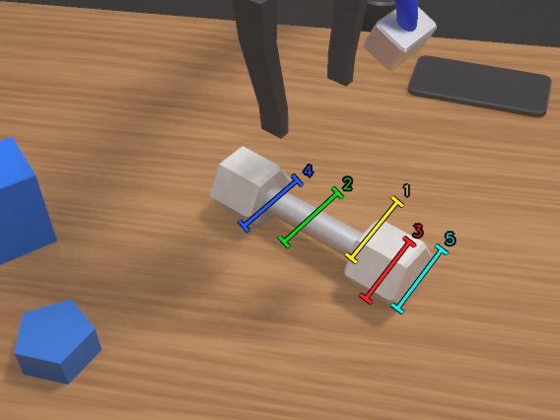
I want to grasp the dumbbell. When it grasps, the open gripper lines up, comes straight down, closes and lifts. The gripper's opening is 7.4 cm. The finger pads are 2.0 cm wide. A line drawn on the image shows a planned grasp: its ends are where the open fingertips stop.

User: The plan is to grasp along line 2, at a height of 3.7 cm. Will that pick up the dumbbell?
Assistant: No.
